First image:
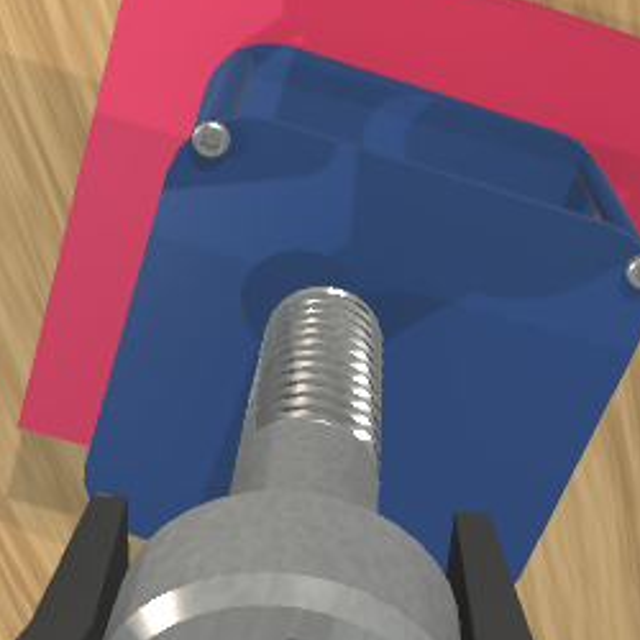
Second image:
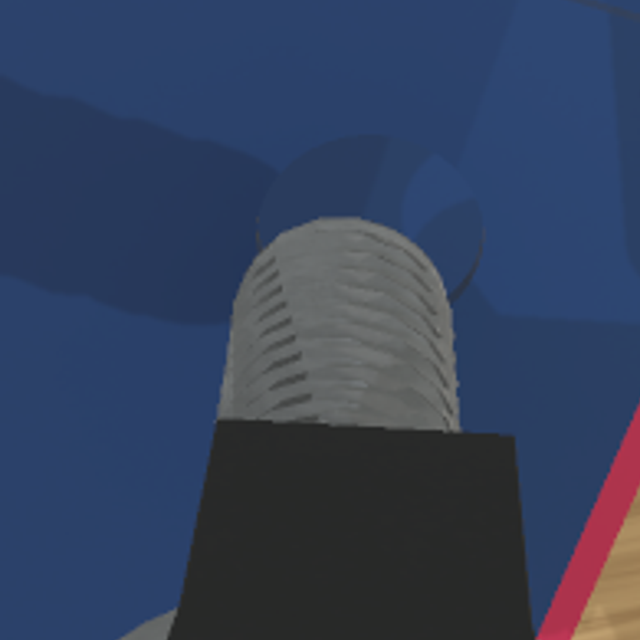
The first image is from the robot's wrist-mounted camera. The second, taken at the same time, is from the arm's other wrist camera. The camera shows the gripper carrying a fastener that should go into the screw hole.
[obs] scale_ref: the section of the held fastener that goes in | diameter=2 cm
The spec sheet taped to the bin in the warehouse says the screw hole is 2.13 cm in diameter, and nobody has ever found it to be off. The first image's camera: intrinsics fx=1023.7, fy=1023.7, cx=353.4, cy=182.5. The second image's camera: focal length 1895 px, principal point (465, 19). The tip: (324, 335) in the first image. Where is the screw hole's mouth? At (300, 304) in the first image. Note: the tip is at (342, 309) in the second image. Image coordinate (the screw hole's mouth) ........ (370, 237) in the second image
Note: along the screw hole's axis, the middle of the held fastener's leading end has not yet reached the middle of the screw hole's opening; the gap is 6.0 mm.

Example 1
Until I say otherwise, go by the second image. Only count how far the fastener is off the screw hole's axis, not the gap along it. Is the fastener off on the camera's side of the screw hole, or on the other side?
the other side

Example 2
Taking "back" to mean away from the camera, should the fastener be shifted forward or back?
forward

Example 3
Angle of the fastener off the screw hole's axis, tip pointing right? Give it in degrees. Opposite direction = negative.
-1
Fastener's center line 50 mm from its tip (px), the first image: (298, 540)
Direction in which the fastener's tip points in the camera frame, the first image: [0.04, -0.37, 0.93]
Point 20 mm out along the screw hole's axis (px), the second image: (365, 353)
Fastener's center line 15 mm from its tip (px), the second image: (339, 398)
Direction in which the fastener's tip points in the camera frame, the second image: [-0.05, -0.35, 0.94]
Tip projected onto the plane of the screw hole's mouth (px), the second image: (344, 276)
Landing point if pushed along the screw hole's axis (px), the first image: (325, 317)
